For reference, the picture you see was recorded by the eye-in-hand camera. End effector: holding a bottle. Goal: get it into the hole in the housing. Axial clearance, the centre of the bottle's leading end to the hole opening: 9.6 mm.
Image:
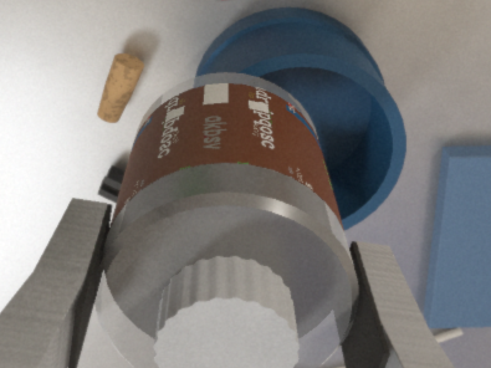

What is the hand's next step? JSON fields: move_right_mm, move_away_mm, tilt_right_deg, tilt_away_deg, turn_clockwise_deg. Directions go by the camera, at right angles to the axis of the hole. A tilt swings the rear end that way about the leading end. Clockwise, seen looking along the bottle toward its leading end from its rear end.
{"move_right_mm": 25.6, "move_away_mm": 9.3, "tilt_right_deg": 0, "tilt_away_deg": -2, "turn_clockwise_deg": 0}
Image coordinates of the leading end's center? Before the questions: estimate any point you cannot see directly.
[226, 153]
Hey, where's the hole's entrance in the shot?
[298, 153]
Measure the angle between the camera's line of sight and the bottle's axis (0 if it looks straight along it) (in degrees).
33°
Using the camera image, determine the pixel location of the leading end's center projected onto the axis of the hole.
[302, 167]
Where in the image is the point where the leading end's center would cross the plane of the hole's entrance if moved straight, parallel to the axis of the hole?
[226, 139]
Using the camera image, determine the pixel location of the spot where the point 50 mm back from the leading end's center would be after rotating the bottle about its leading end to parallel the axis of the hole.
[227, 254]
